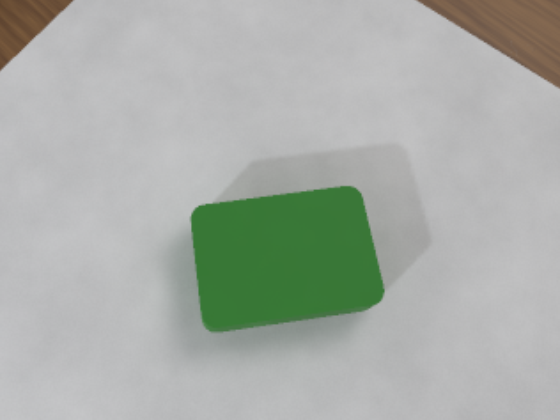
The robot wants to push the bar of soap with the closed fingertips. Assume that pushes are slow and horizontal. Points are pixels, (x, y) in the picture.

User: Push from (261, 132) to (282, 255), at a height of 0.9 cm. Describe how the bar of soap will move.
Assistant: It slides along with almost no turn.
